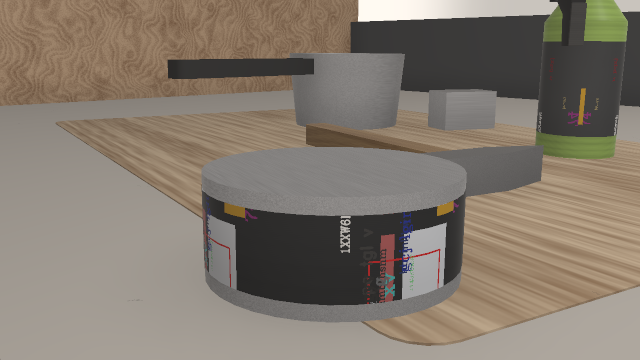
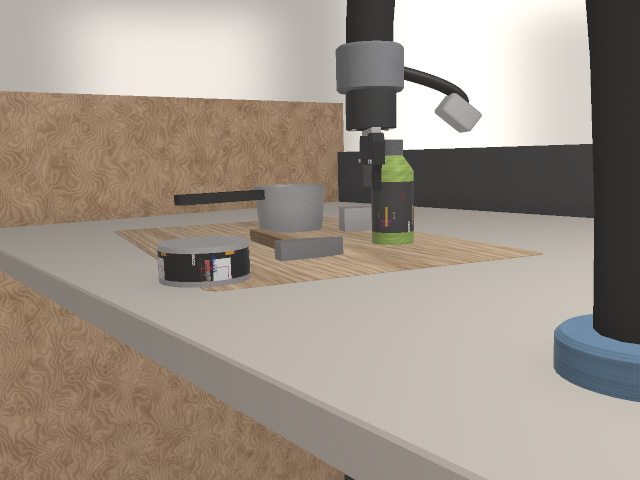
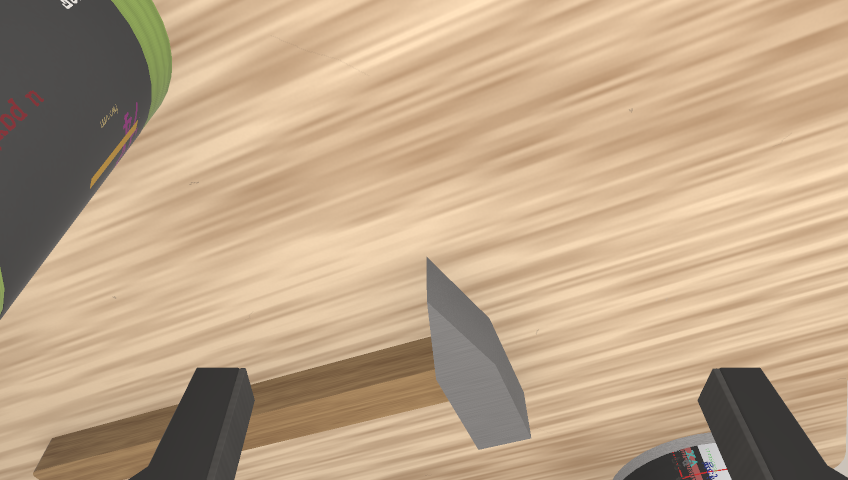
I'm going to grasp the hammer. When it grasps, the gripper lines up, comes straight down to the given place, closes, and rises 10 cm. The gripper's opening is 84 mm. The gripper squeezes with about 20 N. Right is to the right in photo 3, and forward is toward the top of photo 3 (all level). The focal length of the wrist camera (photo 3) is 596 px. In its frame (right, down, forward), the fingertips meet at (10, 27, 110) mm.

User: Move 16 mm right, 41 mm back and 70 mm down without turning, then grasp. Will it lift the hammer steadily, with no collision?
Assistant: Yes.

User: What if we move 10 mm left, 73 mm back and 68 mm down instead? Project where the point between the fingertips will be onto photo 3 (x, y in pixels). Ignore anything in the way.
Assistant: (423, 355)

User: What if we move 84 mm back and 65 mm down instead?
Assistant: (451, 384)

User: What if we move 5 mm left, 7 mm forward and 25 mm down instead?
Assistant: (446, 263)

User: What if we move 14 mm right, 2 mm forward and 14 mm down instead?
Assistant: (542, 321)

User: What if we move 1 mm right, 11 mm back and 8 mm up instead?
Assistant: (484, 458)

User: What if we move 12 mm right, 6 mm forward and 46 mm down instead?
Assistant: (513, 210)

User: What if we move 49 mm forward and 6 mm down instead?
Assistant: (495, 130)
